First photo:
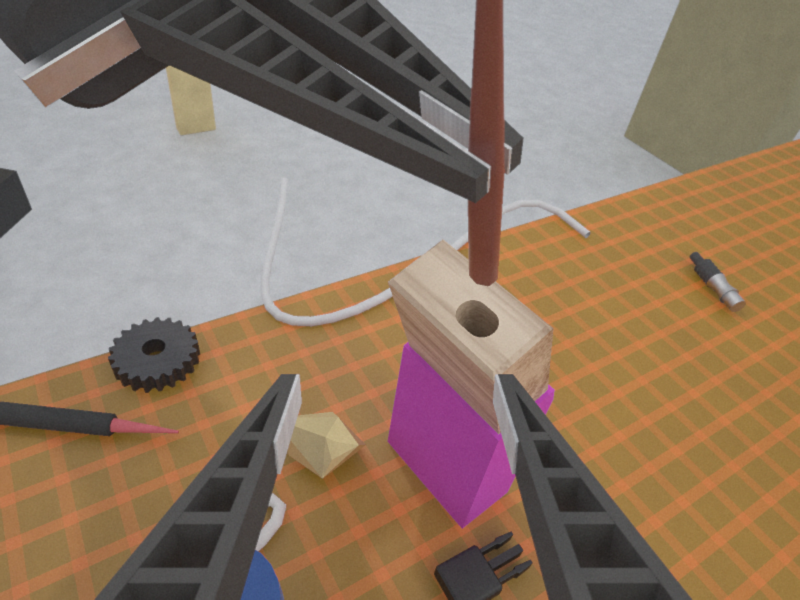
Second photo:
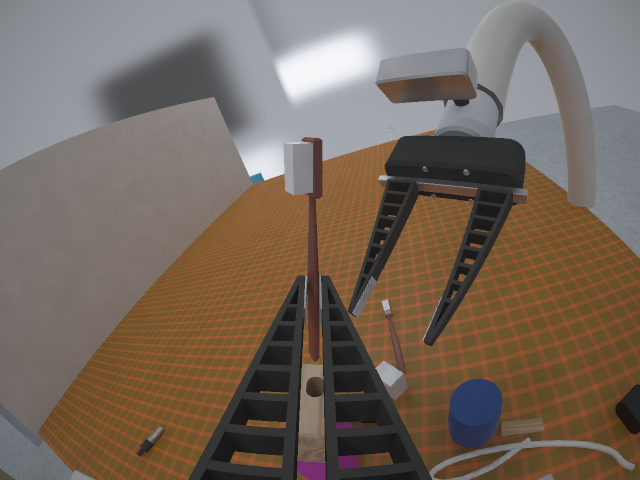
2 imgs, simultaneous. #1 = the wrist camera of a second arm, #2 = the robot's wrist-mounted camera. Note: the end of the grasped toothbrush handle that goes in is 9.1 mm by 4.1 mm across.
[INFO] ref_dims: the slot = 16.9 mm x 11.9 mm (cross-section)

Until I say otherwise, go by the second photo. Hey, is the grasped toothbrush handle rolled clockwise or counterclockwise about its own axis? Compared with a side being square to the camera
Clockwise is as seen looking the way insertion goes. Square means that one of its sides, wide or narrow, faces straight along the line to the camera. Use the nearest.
Counterclockwise
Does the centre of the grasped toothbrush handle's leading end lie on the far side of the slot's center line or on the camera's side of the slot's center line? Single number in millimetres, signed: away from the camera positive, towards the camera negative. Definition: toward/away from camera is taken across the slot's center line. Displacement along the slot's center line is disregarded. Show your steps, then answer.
The second photo: leading end at (314, 358), slot at (315, 386)
The first photo: leading end at (483, 282), slot at (477, 318)
Let g be the gap along the axis, d the offset away from the second photo's camera, and s the offset to the right in the second photo
s ≈ -0.6 mm
In the second photo it looks 17.6 mm out along the axis: 0.54 g + 0.84 d = 17.6
In the first photo it looks 11.1 mm out along the axis: 0.51 g - 0.64 d - 0.57 s = 11.1
Solving: g = 26.2 mm, d = 4.1 mm
Answer: 4.1
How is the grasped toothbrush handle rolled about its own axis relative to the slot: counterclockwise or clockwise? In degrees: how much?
34° counterclockwise
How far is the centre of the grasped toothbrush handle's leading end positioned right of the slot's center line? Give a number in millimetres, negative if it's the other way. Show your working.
Leading end at (314, 358), slot at (315, 386)
Gap along the axis ≈ 26.2 mm
Pushed straight in, it lands at (314, 381)
Its miss has a component of 0.9 px left
Scale that way ≈ 1.49 px/mm
Offset = 0.9 / 1.49 = 0.6 mm
Answer: -0.6
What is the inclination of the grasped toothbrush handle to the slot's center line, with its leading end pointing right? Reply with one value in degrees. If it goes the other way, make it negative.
0
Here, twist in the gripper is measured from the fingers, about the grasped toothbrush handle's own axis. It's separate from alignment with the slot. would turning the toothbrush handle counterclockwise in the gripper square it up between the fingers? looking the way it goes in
no
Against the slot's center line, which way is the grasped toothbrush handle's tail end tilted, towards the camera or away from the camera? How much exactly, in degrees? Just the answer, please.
5° away
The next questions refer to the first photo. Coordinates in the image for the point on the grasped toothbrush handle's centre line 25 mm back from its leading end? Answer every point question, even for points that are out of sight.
(484, 235)
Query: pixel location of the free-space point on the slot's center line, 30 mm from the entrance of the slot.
(471, 269)
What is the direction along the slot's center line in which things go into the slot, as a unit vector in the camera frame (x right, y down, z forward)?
[0.17, 0.53, 0.83]
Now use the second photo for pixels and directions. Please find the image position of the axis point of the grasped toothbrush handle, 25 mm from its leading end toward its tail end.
(313, 329)
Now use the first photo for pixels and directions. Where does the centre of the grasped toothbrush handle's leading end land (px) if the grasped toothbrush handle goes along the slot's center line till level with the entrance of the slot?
(487, 323)
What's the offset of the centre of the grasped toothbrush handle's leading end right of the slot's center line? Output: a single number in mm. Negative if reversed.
3.3
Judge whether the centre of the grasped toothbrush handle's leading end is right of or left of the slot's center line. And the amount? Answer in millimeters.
3.3 mm right
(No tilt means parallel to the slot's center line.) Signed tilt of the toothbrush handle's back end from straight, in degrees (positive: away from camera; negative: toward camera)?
-3°
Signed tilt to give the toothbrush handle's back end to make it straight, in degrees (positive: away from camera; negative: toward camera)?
+3°
